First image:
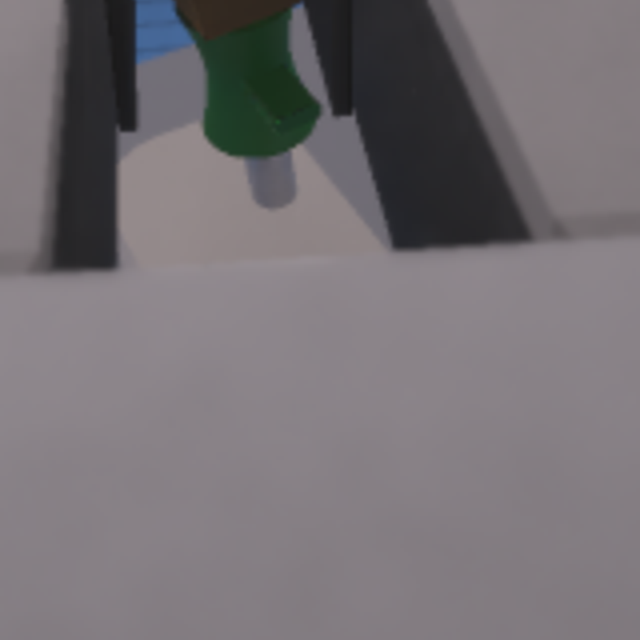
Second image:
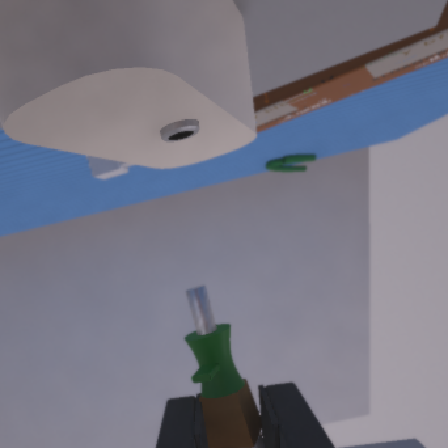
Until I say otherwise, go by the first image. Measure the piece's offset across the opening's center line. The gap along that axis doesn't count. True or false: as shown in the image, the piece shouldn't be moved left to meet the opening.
False
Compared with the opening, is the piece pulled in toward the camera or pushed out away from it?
Pulled in
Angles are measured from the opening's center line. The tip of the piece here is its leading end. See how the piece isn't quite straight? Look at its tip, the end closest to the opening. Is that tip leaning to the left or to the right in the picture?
Right
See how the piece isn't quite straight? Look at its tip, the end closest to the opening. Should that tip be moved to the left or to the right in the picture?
Left
